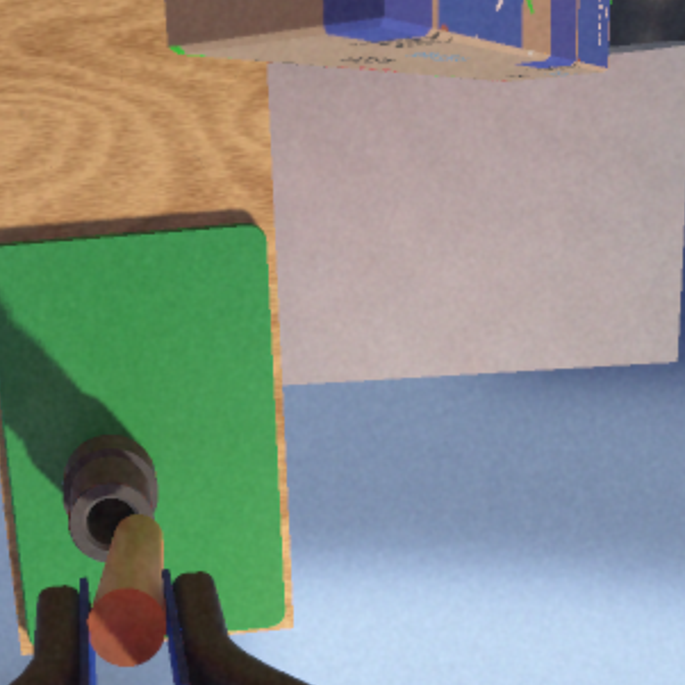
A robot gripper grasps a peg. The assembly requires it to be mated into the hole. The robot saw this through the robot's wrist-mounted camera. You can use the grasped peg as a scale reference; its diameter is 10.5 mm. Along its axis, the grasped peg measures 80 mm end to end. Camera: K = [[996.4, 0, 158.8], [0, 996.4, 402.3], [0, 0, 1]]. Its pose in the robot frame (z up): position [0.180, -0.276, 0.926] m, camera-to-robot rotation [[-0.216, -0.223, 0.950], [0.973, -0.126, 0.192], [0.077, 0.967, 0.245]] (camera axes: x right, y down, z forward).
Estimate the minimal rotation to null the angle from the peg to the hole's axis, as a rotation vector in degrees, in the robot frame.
[-2, 13, -2]
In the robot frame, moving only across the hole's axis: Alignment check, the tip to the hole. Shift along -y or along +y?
-y
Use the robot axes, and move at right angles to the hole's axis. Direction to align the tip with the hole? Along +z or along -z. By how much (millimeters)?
0 mm
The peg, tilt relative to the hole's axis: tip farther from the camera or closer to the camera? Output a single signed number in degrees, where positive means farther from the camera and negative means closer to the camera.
+13
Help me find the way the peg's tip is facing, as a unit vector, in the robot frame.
[0.95, 0.19, 0.23]
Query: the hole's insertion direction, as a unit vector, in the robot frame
[0.99, 0.16, 0.00]
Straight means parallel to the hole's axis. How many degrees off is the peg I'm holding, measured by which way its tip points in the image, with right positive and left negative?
2°
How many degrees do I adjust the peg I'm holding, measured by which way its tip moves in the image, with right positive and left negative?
-2°
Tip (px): (138, 538)
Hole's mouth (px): (111, 523)
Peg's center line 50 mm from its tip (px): (132, 584)
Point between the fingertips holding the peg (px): (127, 609)
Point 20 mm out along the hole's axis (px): (112, 558)
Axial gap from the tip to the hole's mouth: 10 mm
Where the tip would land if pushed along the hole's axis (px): (136, 522)
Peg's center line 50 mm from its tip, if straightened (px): (150, 652)
